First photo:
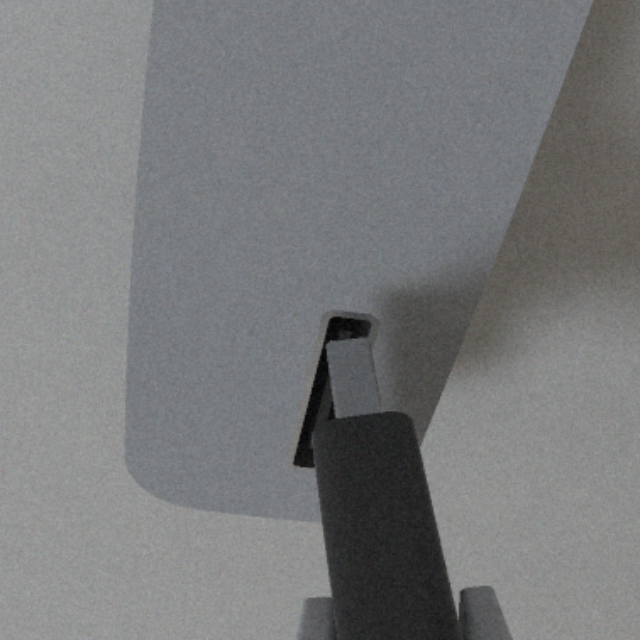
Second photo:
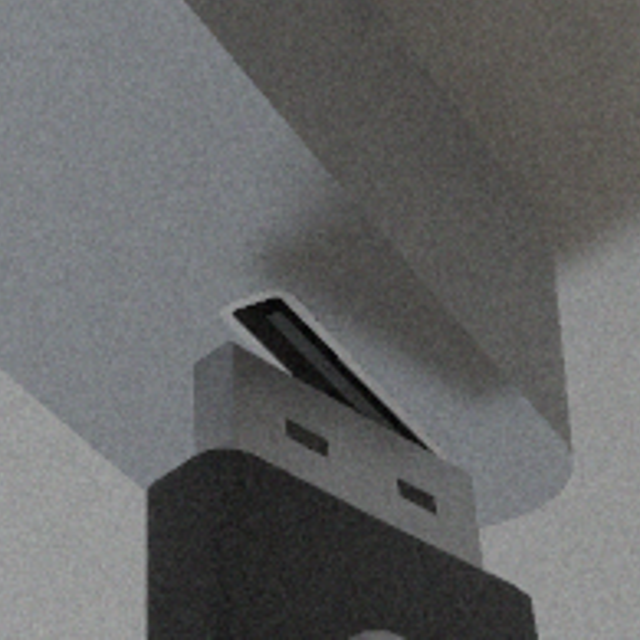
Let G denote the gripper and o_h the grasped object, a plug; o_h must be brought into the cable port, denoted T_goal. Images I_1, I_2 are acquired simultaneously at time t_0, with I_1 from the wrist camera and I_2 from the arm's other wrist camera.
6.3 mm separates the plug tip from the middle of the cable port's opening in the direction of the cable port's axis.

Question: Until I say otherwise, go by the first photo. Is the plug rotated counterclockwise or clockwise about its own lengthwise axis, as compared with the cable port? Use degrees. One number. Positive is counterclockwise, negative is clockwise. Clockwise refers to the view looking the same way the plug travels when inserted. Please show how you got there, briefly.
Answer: Across its leading end, its midline runs from [336, 425] to [375, 420]
Matched to the cable port, that would run from [336, 422] to [375, 423]
So it's rolled about 15° counterclockwise
Final answer: 15

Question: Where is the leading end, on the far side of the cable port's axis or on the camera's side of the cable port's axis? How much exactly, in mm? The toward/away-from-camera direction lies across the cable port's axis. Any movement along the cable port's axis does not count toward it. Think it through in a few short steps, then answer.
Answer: The first photo: leading end at [356, 422], cable port at [328, 400]
The second photo: leading end at [337, 422], cable port at [340, 390]
Let g be the gap along the axis, d the offset away from the first photo's camera, and s the offset to the right in the first photo
s ≈ 2.9 mm
In the first photo it looks 2.5 mm out along the axis: 0.76 g + 0.65 d - 0.01 s = 2.5
In the second photo it looks -0.2 mm across the axis (right is positive): 0.66 d + 0.75 s = -0.2
Solving: g = 6.4 mm, d = -3.6 mm
Final answer: Camera's side, 3.6 mm

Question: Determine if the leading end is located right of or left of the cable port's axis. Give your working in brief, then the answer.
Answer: Leading end at [356, 422], cable port at [328, 400]
Gap along the axis ≈ 6.3 mm
Pushed straight in, it lands at [354, 378]
Its miss has a component of 26.1 px right
Scale that way ≈ 8.92 px/mm
Offset = 26.1 / 8.92 = 2.9 mm
Final answer: Right
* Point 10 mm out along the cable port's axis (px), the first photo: [329, 471]
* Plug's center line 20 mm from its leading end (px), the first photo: [383, 586]
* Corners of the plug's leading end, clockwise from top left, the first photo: [325, 340], [369, 334], [381, 489], [345, 494]
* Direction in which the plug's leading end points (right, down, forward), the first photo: [-0.17, -0.59, 0.79]
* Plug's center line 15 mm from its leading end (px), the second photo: [352, 585]
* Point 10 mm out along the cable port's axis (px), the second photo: [339, 494]
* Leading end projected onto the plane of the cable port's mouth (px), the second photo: [338, 357]
